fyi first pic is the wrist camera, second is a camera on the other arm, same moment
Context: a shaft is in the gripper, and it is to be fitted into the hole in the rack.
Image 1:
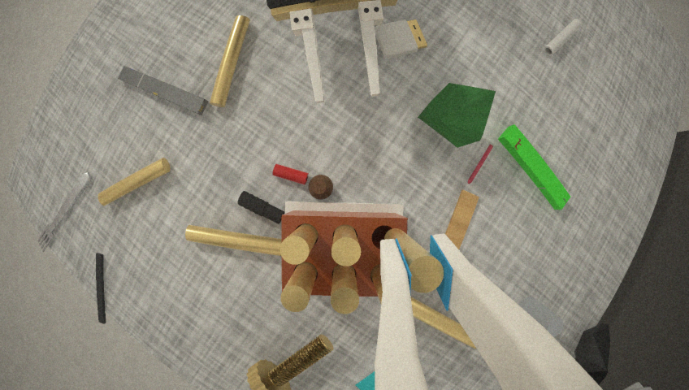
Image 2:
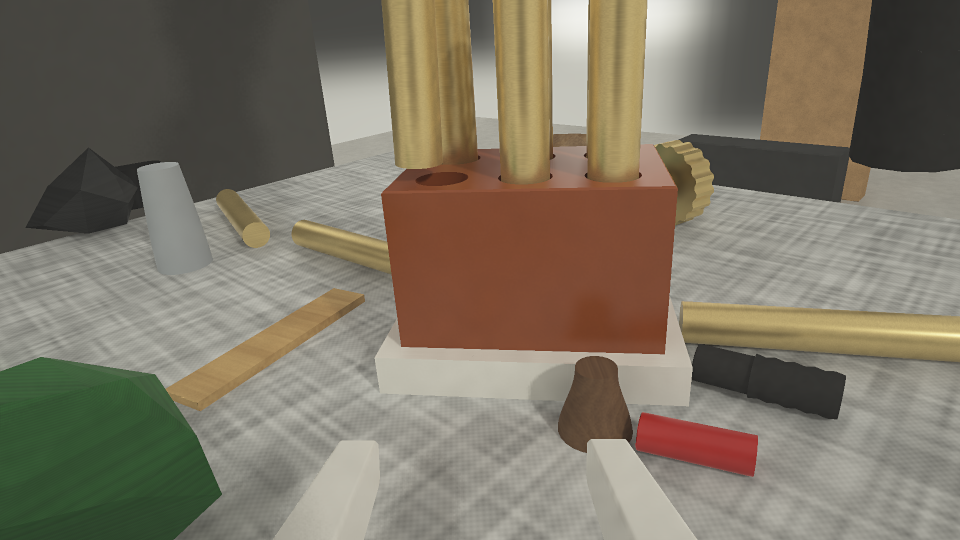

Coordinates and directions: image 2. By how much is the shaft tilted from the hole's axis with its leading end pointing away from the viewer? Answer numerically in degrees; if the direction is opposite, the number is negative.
0.3
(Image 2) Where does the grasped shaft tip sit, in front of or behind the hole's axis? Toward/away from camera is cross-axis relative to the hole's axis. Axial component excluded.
Behind
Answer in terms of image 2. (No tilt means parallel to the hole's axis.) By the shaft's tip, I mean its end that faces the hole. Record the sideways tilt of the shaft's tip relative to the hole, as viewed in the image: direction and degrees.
Left, 2.0°
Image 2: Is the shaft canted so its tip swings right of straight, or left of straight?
Left
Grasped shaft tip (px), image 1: (395, 239)
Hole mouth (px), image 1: (384, 237)
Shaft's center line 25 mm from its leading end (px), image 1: (400, 245)
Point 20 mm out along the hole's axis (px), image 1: (388, 242)
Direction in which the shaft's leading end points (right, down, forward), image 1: [0.03, -0.02, 1.00]
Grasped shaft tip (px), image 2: (419, 163)
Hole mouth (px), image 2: (441, 178)
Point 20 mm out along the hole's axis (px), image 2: (436, 117)
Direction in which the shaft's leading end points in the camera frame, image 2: [0.03, 0.91, 0.41]
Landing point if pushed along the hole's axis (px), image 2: (420, 178)
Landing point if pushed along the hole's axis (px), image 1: (394, 238)
